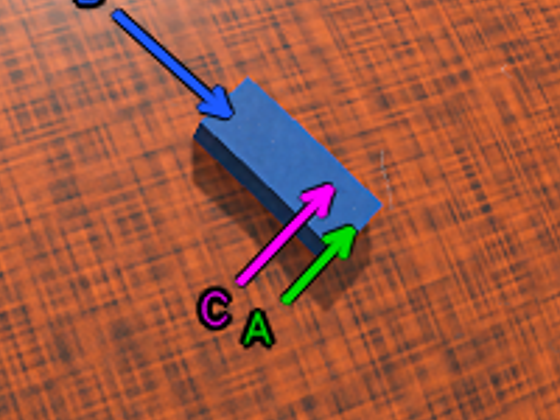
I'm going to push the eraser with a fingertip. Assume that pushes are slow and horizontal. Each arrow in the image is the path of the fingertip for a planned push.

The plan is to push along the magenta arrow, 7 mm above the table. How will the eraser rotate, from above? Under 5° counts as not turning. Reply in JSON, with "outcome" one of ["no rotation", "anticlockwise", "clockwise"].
{"outcome": "anticlockwise"}
